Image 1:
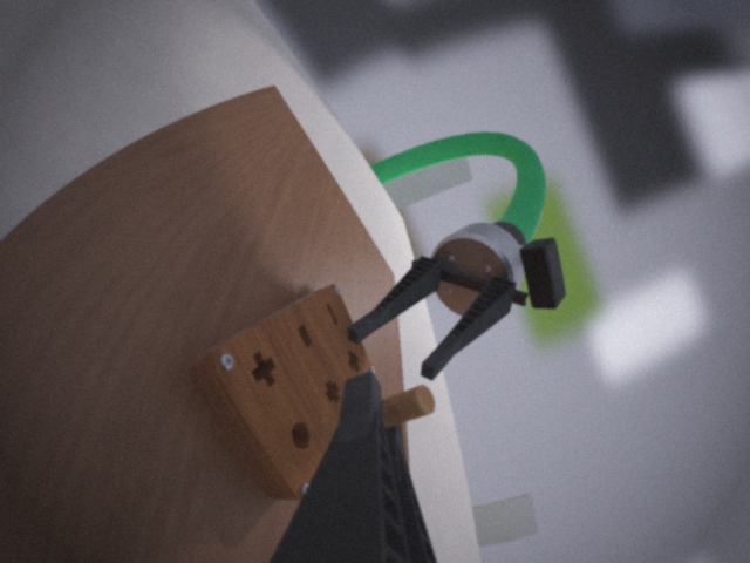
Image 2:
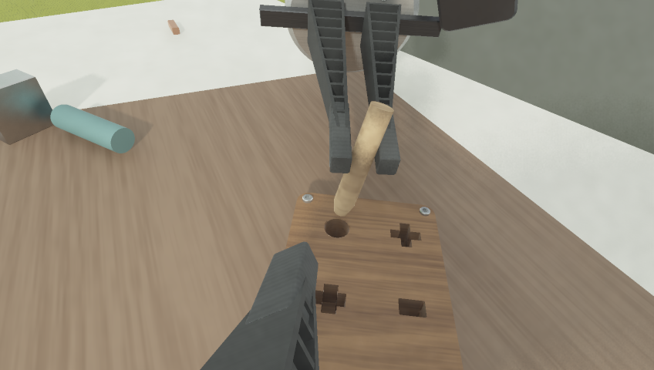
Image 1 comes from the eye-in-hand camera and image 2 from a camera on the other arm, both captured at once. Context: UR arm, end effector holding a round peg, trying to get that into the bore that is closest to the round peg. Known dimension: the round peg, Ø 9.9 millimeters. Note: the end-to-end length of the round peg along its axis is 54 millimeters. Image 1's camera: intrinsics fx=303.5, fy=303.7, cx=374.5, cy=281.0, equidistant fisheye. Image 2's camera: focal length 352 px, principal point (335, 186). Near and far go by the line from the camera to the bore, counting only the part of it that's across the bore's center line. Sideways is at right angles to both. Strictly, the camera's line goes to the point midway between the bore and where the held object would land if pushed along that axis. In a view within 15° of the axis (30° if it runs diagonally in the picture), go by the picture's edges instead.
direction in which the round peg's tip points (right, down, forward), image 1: [-0.72, 0.49, 0.50]
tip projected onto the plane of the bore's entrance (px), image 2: (338, 227)
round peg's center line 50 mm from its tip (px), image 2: (378, 115)
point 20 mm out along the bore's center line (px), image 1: (340, 430)
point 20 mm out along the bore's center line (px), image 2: (340, 198)
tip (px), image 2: (340, 212)
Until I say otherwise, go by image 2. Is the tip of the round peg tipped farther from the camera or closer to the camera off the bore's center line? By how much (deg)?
closer, 13°
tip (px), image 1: (320, 432)
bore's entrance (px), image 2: (337, 227)
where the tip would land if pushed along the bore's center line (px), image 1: (300, 434)
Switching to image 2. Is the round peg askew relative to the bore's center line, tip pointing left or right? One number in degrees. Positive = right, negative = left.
-13
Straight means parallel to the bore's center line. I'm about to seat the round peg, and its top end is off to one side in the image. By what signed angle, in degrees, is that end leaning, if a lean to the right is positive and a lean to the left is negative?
13°
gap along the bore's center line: 10.5 mm
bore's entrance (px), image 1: (301, 435)
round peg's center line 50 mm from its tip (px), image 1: (416, 402)
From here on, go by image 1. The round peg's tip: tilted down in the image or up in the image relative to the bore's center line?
down
